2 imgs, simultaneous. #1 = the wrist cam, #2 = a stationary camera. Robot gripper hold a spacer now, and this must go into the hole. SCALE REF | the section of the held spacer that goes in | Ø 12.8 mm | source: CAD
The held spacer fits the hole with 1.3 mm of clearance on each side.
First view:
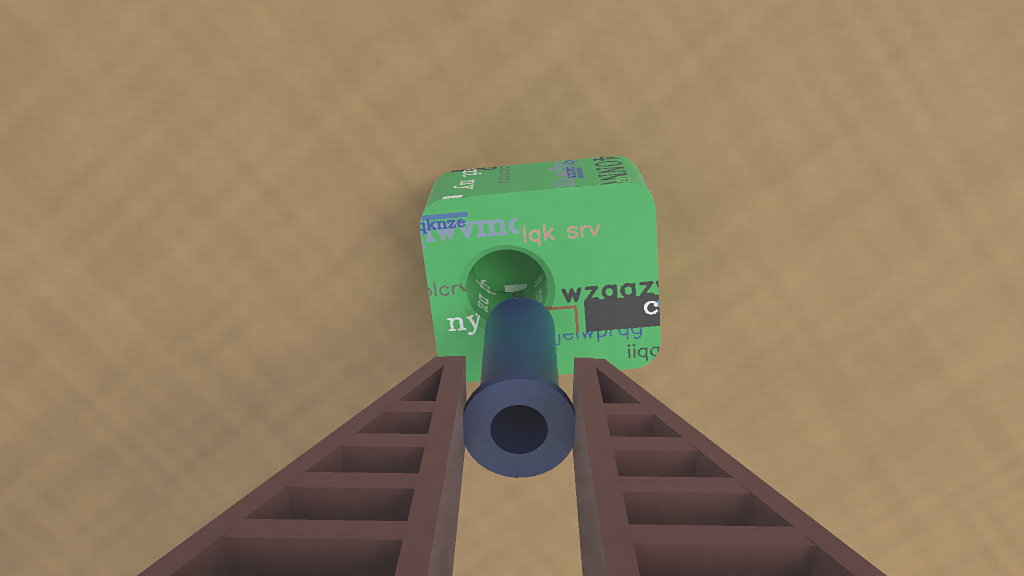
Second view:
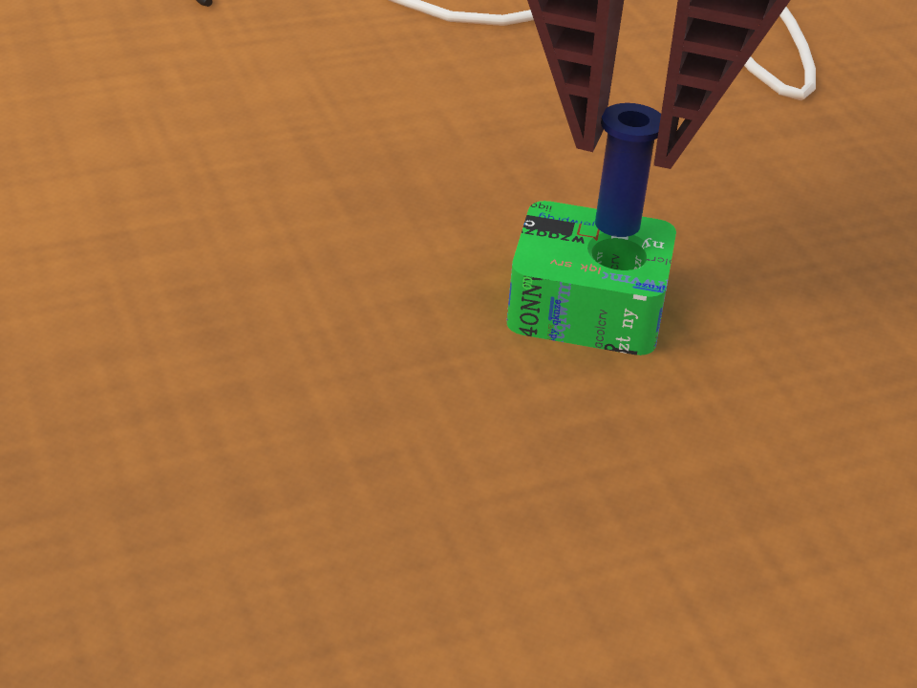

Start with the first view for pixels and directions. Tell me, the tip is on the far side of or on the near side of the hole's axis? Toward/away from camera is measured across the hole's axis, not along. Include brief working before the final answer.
The first view: tip at (520, 328), hole at (506, 290)
The second view: tip at (617, 224), hole at (619, 250)
Let g be the gap along the axis, d the offset away from the first view's camera, and s the offset to the right in the first view
s ≈ 2.7 mm
In the first view it looks 6.9 mm out along the axis: 0.37 g + 0.93 d - 0.02 s = 6.9
In the second view it looks 7.3 mm out along the axis: 0.81 g + 0.58 d + 0.1 s = 7.3
Solving: g = 4.6 mm, d = 5.6 mm
=> far side
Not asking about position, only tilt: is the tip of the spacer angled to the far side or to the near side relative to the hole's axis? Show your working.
Tip at (520, 328)
30 mm back along its center line: (519, 415)
If it were straight, that would be at (519, 409)
The difference has a component of 6.2 px to the far side
At about 5.74 px/mm, that's 6.2 / 5.74 = 1.1 mm
Its tail end leans asin(1.1 / 30) = 2° that way, so its tip points to the near side
=> near side
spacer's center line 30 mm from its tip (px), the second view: (631, 131)
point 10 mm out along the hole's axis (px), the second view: (624, 221)
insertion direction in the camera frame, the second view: [-0.06, 0.77, 0.64]
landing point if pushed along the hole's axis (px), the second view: (615, 237)
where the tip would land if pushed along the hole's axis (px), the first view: (520, 318)
